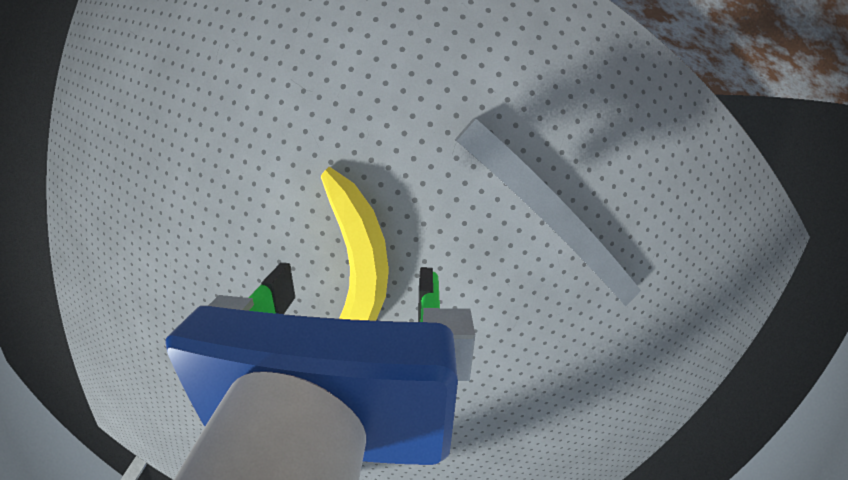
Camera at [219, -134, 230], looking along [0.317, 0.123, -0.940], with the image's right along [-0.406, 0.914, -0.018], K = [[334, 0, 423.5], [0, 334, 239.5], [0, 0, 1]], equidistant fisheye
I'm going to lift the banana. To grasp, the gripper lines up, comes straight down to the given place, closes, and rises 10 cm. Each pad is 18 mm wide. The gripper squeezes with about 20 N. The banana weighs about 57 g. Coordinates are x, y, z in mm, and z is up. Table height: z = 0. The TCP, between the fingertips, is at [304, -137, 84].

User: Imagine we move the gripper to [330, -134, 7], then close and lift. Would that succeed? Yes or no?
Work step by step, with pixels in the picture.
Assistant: Open fingertips: [325, 263] and [412, 266]
Their height above the table: 7 mm
Way in: clear.
The fingers overlap it by 18 mm from their tips.
Width at the pads: 29 mm
Once gripped, the pads press on it head-on.
Weight: about 57 g
Center of mass: [359, 268], 7 mm horizontally from the middle of where it's gripped
The pads can hold that.
Answer: Yes
